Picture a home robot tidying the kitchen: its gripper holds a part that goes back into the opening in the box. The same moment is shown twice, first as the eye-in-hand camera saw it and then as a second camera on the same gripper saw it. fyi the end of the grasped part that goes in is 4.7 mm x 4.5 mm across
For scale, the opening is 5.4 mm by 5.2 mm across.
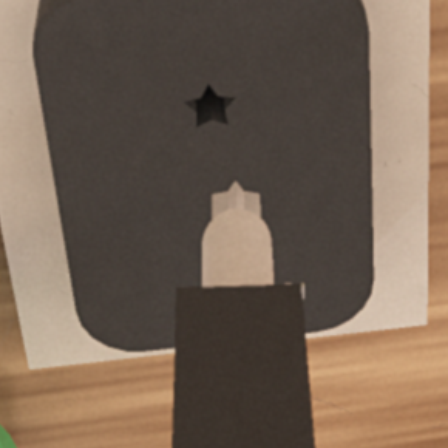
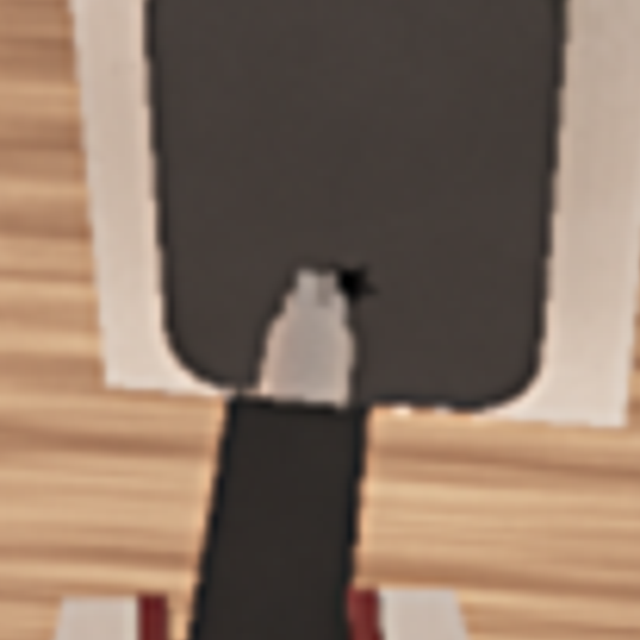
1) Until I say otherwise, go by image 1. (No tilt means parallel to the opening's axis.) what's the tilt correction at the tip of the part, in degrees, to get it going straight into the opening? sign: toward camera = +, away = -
-2°
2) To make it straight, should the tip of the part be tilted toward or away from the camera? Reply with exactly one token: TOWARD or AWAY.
AWAY
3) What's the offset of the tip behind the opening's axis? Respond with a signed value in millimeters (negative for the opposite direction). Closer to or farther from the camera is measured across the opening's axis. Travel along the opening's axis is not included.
6.2
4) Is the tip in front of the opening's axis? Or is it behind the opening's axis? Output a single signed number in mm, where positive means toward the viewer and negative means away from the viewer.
-6.2
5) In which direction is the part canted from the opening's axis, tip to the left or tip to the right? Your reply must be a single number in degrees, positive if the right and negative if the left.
2
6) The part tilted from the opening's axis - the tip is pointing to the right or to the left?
right
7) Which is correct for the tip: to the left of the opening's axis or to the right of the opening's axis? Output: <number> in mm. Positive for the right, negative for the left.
1.7
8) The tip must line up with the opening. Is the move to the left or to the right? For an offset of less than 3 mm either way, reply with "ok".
ok
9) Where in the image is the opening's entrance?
(210, 107)
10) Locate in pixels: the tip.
(235, 199)
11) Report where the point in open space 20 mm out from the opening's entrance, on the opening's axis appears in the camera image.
(219, 216)
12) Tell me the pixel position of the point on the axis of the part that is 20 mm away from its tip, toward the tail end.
(239, 332)
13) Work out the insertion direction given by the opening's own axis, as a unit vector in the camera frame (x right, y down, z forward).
[-0.16, -0.50, 0.85]
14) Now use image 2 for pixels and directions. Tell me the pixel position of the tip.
(317, 289)
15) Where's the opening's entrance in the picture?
(349, 284)
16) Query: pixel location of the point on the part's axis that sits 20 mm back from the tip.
(295, 454)
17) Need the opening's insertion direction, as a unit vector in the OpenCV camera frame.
[0.16, -0.62, 0.77]
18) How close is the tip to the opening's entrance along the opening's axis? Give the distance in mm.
8.5 mm
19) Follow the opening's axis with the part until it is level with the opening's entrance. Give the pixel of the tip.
(329, 226)
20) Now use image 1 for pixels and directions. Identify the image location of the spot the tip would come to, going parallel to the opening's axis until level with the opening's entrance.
(231, 155)
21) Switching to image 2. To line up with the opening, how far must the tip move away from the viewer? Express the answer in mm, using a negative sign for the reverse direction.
5.8
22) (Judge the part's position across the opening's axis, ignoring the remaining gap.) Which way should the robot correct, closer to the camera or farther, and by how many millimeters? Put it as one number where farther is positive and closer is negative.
+5.8 mm
